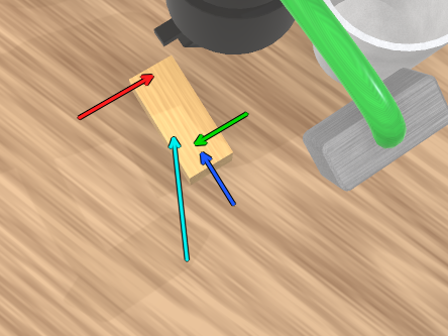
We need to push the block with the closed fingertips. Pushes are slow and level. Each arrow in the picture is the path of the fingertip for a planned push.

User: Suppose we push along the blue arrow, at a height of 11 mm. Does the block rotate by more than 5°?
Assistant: No.
